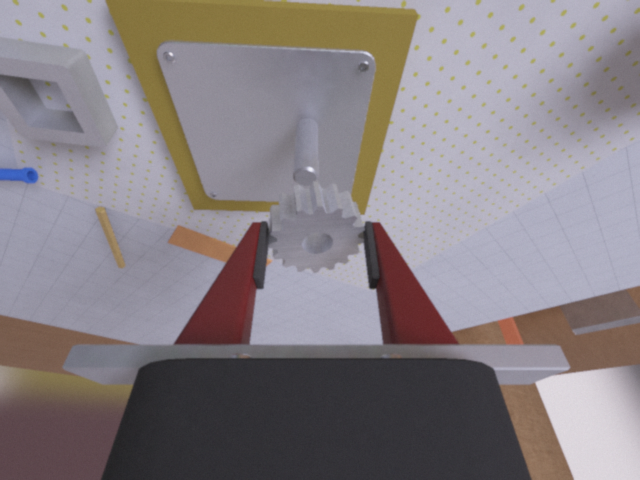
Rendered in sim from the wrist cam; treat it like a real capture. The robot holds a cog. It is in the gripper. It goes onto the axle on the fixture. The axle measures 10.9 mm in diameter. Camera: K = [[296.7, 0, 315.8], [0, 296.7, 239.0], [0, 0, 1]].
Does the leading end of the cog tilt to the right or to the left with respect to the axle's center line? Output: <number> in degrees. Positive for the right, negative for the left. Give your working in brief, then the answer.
Leading end at (313, 218)
10 mm back along its center line: (316, 237)
If it were straight, that would be at (313, 239)
The difference has a component of 3.1 px to the right
At about 2.75 px/mm, that's 3.1 / 2.75 = 1.1 mm
Its back end leans asin(1.1 / 10) = 6° that way, so its leading end points to the left
So: -6

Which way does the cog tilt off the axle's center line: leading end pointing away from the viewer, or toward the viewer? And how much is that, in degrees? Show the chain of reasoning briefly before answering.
Leading end at (313, 218)
10 mm back along its center line: (316, 237)
If it were straight, that would be at (313, 239)
The difference has a component of 1.9 px toward the viewer
At about 1.64 px/mm, that's 1.9 / 1.64 = 1.2 mm
Its back end leans asin(1.2 / 10) = 7° that way, so its leading end points away from the viewer
So: away, 7 degrees

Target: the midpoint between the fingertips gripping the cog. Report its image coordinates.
(316, 227)

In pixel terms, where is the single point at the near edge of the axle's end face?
(305, 170)

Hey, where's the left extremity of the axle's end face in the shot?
(295, 178)

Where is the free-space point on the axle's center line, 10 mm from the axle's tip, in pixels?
(305, 194)

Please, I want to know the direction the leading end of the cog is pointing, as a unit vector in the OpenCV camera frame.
[-0.12, -0.73, 0.68]

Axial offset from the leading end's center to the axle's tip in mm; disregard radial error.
22.5 mm

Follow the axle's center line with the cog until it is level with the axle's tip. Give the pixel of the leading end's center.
(313, 178)

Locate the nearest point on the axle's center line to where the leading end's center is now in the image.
(304, 218)
